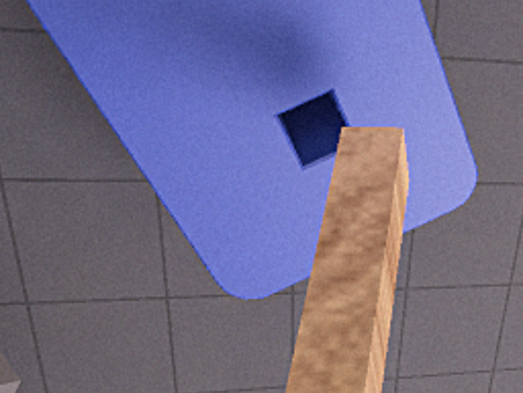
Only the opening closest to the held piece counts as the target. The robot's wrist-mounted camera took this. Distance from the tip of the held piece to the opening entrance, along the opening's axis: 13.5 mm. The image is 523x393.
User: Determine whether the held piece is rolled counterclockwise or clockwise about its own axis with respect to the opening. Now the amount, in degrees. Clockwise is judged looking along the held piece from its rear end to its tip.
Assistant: 15° clockwise
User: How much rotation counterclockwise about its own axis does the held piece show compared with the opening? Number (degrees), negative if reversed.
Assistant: -15
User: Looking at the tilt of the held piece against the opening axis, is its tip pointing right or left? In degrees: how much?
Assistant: 22° right
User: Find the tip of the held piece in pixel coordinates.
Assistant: [376, 153]
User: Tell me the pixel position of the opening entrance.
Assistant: [317, 130]
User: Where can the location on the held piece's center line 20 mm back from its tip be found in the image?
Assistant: [361, 240]
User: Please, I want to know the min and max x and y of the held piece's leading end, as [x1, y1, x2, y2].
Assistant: [342, 125, 409, 179]
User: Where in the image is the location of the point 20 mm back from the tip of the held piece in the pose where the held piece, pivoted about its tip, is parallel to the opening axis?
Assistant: [414, 222]
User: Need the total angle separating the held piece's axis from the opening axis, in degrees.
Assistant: 22
